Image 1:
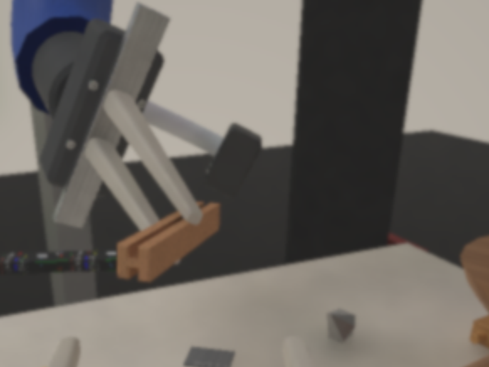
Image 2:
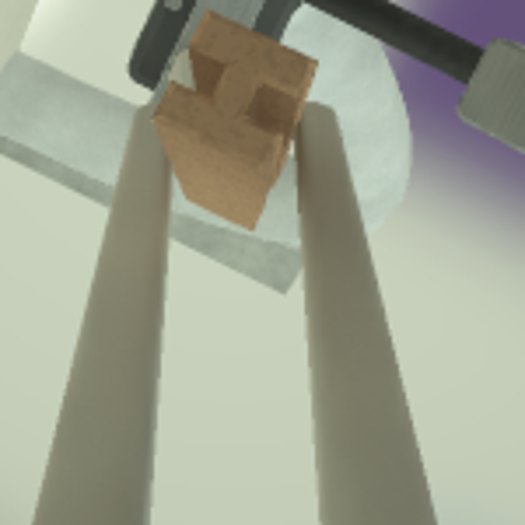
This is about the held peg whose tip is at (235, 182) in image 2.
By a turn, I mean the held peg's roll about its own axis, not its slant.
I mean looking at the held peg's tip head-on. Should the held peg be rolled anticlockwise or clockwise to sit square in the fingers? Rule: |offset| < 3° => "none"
clockwise

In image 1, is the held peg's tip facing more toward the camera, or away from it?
toward

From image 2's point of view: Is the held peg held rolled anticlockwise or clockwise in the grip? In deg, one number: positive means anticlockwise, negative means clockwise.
-26
